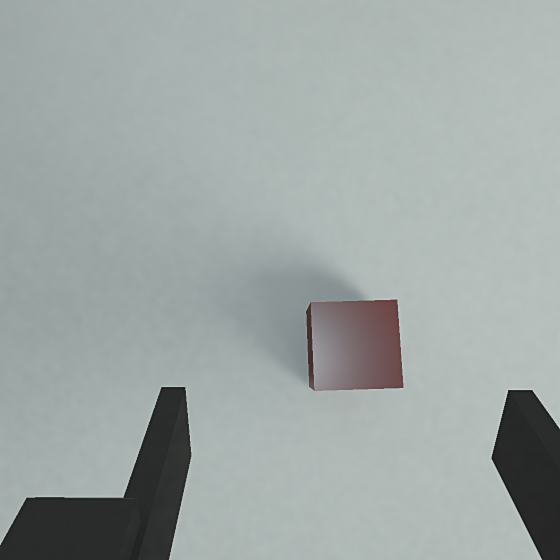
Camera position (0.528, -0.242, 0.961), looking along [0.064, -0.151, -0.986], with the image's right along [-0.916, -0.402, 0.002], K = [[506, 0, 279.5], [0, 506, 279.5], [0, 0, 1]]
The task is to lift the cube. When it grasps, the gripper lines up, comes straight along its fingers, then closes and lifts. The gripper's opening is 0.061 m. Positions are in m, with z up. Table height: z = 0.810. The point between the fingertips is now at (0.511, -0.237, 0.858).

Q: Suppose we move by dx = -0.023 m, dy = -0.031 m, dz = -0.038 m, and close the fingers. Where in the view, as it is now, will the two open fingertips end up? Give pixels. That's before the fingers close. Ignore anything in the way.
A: (336, 336) and (555, 338)

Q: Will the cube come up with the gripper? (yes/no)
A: no

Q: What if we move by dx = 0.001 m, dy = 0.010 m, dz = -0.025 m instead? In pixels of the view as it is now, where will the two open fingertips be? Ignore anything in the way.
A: (187, 446) and (437, 448)
